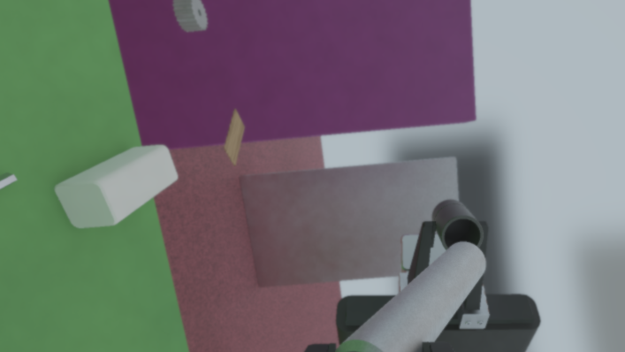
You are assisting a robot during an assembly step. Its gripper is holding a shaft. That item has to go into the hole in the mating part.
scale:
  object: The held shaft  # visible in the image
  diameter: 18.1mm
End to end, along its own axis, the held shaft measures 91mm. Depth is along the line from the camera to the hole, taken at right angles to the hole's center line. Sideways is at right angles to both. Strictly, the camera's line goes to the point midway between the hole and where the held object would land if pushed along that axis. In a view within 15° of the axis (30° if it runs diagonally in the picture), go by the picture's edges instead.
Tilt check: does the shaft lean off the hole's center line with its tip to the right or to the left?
right
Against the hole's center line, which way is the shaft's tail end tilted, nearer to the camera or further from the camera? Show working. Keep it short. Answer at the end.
Tip at [466, 260]
50 mm back along its center line: [423, 307]
If it were straight, that would be at [497, 315]
The difference has a component of 35.2 px nearer to the camera
At about 2.79 px/mm, that's 35.2 / 2.79 = 12.6 mm
Its tail end leans asin(12.6 / 50) = 15° that way, so its tip points further from the camera
Final answer: nearer
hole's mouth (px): [462, 236]
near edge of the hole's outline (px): [453, 221]
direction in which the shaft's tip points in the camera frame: [0.41, -0.25, 0.88]
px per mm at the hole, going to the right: 2.0
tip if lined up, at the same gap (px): [476, 257]
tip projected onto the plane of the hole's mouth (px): [453, 239]
